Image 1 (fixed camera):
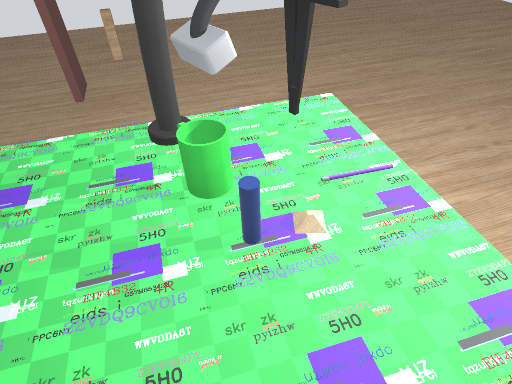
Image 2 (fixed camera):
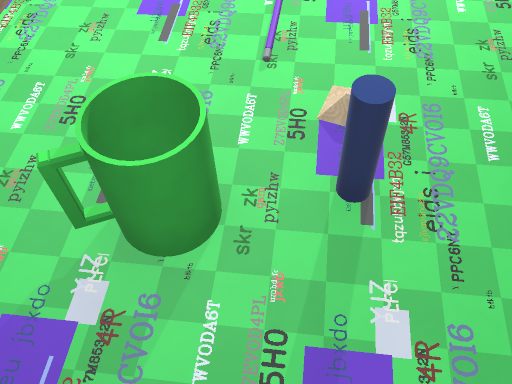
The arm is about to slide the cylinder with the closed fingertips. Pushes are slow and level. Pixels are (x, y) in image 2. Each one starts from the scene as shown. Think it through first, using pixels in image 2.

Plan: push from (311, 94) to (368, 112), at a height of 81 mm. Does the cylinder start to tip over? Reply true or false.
Center of mass: (362, 144)
The push is 81 mm up, and the edge of the base is 13 mm past the center of mass.
Tipping takes table friction over about 0.2, and most tables have more.
Answer: true

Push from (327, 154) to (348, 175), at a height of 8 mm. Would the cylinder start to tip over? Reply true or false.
Center of mass: (362, 144)
The push is 8 mm up, and the edge of the base is 13 mm past the center of mass.
Tipping takes table friction over about 1.6, and most tables have less.
Answer: false

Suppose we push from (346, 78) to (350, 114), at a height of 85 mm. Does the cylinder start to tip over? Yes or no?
Center of mass: (362, 144)
The push is 85 mm up, and the edge of the base is 13 mm past the center of mass.
Tipping takes table friction over about 0.2, and most tables have more.
Answer: Yes
